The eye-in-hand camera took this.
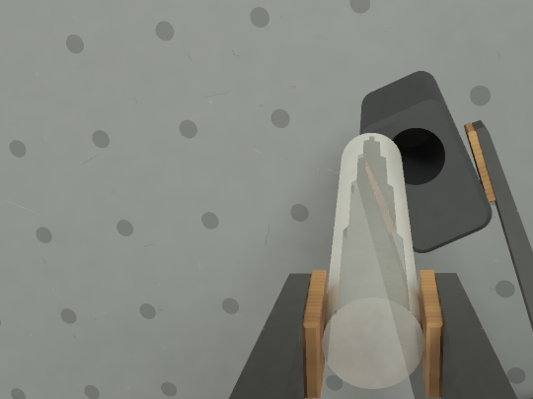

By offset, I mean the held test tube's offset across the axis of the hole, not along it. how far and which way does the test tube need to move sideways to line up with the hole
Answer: 12 mm right
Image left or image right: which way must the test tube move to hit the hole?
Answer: Image right
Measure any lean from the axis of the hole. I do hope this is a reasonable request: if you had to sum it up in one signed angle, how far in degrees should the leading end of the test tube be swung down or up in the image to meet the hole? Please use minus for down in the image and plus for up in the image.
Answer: -1.8°
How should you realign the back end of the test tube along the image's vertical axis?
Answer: Tilt it up
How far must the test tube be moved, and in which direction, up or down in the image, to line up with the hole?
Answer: 2 mm down
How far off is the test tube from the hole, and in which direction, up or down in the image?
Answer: 2 mm up
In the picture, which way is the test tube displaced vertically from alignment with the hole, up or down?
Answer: Up
